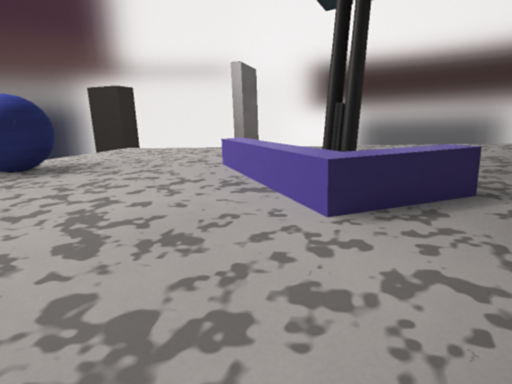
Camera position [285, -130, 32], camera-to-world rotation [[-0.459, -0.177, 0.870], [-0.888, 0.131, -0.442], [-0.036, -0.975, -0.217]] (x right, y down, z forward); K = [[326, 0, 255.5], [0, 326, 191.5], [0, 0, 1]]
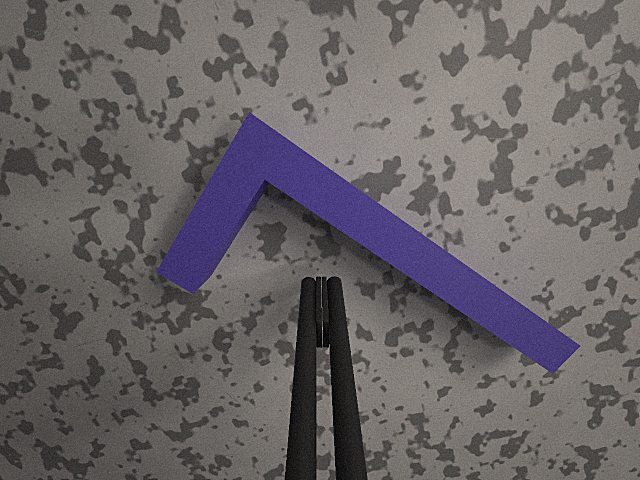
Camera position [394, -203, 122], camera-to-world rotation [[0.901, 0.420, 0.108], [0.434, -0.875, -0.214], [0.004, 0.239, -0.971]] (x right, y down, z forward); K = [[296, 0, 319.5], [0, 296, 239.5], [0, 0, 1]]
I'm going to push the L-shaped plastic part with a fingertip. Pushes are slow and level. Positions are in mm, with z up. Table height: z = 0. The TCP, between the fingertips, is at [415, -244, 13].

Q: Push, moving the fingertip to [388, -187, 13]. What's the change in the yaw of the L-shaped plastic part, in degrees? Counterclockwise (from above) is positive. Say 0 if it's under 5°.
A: -19

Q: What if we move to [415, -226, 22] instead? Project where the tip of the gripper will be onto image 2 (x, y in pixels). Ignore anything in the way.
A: [344, 255]

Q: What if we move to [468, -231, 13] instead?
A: [452, 315]
